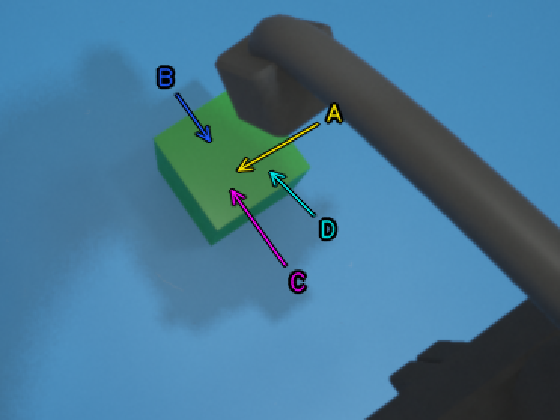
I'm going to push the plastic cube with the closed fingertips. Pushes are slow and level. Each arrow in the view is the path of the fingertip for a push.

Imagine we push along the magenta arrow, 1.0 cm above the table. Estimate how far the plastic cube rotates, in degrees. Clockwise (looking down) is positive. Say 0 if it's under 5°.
0
